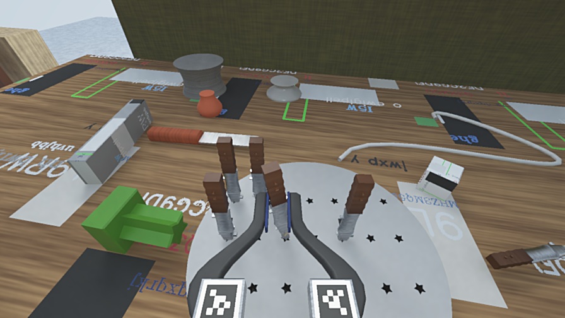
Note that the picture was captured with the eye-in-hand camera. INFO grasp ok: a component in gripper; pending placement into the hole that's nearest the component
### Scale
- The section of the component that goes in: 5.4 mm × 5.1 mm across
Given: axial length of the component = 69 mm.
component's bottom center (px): (285, 236)
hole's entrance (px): (285, 237)
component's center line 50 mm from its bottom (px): (276, 192)
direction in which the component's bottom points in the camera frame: [0.11, 0.72, 0.69]
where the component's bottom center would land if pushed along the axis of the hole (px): (285, 237)
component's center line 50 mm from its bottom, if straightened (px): (288, 189)
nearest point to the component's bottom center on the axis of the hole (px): (285, 236)
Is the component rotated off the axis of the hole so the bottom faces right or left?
right
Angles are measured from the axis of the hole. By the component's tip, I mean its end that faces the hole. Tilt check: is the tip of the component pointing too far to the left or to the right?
right
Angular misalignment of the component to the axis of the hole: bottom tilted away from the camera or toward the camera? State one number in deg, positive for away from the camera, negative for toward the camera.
2.7
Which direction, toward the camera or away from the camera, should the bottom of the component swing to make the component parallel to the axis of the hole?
toward
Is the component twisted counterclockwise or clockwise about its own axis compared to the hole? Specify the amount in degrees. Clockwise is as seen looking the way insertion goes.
Unclear from this view: somewhere between 4.0 degrees clockwise and 29.0 degrees counterclockwise. A closer look or another angle would help.
